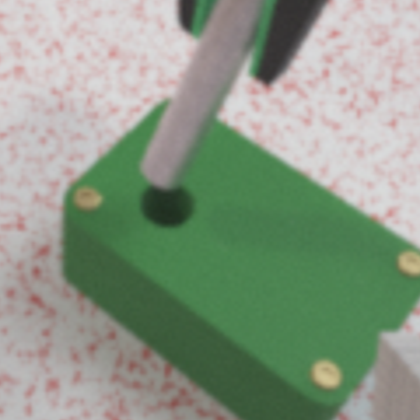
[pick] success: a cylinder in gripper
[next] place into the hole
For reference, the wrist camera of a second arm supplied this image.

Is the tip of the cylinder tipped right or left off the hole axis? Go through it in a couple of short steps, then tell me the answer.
Tip at (163, 170)
30 mm back along its center line: (213, 68)
If it were straight, that would be at (180, 74)
The difference has a component of 31.9 px right
At about 5.63 px/mm, that's 31.9 / 5.63 = 5.7 mm
Its top leans asin(5.7 / 30) = 11° that way, so its tip points left
Final answer: left

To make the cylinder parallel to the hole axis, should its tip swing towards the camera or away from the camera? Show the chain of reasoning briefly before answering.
Tip at (163, 170)
30 mm back along its center line: (213, 68)
If it were straight, that would be at (180, 74)
The difference has a component of 13.6 px away from the camera
At about 4.17 px/mm, that's 13.6 / 4.17 = 3.3 mm
Its top leans asin(3.3 / 30) = 6° that way, so its tip points towards the camera
Final answer: away

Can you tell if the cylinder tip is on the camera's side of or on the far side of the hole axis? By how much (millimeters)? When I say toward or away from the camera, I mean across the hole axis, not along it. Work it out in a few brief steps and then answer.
Tip at (163, 170), hole at (167, 203)
Gap along the axis ≈ 15.9 mm
Pushed straight in, it lands at (156, 211)
Its miss has a component of 10.3 px towards the camera
Scale that way ≈ 3.83 px/mm
Offset = 10.3 / 3.83 = 2.7 mm
Final answer: camera's side, 2.7 mm
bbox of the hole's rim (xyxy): [139, 180, 194, 227]
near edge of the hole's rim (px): (162, 226)
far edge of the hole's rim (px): (171, 181)
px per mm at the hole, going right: 4.6
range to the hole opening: 20.9 cm
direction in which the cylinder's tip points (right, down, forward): [-0.20, 0.63, 0.75]
